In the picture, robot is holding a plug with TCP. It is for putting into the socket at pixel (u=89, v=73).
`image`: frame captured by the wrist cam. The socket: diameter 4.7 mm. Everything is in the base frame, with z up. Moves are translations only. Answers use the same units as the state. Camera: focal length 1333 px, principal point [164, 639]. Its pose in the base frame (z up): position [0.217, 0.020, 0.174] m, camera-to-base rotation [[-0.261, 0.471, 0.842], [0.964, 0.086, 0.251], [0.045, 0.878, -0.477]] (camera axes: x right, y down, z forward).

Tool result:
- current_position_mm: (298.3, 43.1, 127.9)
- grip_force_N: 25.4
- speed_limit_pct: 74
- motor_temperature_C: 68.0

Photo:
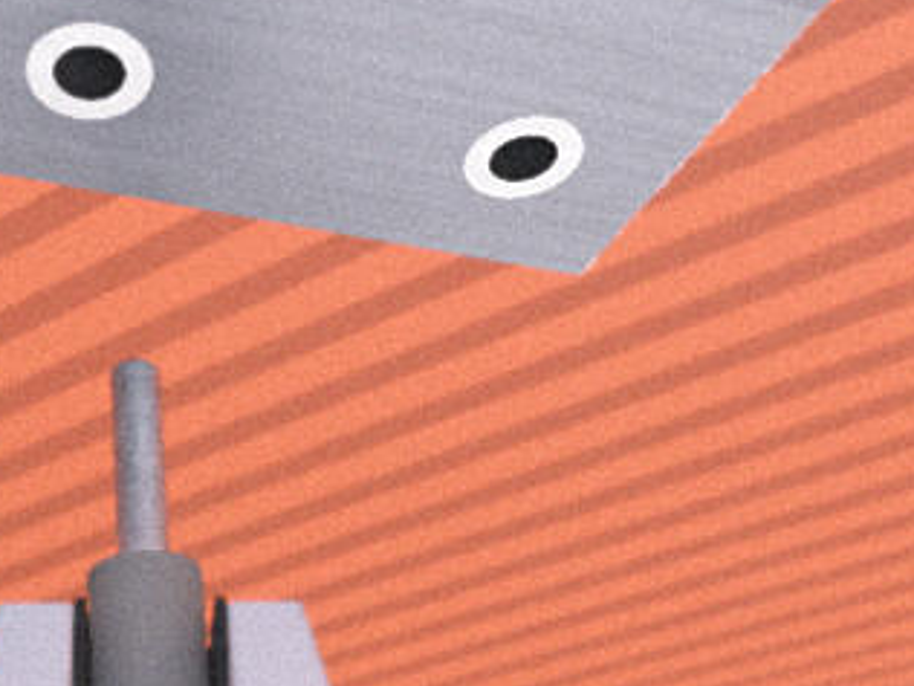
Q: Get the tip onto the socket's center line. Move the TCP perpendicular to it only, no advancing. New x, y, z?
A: (273.5, 33.9, 131.2)

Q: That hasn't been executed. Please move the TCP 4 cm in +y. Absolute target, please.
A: (298.3, 83.1, 127.9)
